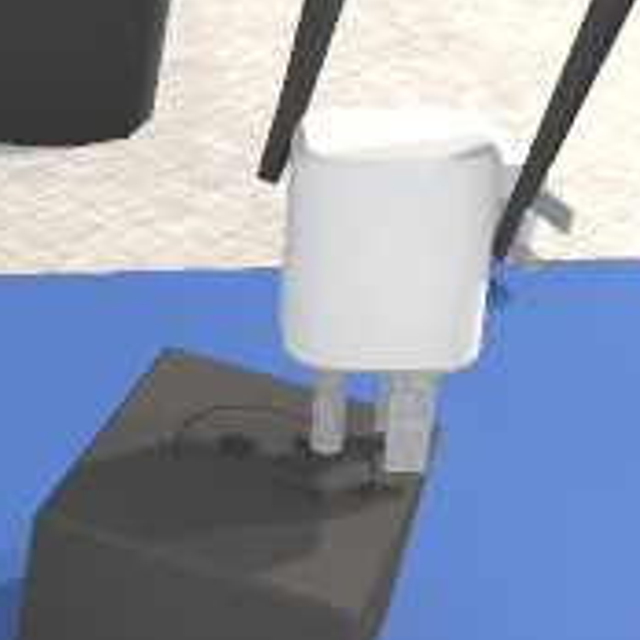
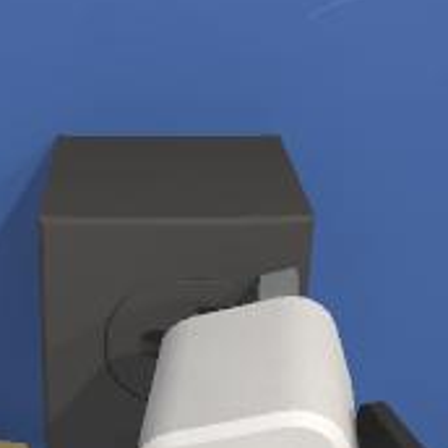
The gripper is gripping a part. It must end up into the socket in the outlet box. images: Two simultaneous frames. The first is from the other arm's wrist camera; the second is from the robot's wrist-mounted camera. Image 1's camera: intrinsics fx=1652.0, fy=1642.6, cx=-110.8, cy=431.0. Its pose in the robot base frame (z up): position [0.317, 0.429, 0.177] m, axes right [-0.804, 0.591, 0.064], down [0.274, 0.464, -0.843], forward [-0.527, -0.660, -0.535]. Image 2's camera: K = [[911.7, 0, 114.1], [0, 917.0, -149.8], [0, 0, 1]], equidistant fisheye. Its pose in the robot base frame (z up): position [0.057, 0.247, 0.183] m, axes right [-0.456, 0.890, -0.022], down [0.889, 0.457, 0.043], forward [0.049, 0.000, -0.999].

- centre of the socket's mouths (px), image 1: (274, 456)
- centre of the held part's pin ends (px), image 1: (365, 450)
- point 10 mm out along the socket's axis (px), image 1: (286, 400)
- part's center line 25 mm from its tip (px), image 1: (378, 302)
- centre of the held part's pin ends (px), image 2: (259, 311)
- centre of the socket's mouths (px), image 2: (188, 344)
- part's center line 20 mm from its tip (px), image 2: (256, 373)
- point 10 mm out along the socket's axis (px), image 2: (191, 376)
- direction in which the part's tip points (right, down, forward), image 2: [0.16, -0.03, 0.99]
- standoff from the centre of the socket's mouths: 1 mm
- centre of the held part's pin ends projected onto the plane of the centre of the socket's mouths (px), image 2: (258, 307)
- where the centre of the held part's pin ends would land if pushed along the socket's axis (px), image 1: (363, 456)
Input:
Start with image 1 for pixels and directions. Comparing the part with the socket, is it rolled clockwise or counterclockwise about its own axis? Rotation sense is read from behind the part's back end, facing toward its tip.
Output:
counterclockwise
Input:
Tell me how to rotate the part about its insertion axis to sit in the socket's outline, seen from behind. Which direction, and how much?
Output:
Clockwise, 18 degrees
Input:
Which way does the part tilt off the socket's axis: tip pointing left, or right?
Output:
right
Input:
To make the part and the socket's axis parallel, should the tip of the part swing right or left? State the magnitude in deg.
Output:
8° left
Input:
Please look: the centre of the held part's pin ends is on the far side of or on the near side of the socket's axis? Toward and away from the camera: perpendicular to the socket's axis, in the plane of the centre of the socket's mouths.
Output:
far side
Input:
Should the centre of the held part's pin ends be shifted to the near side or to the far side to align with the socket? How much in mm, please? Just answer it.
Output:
6 mm to the near side
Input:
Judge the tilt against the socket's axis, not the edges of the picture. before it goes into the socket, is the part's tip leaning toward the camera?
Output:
yes
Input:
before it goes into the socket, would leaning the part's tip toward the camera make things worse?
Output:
yes
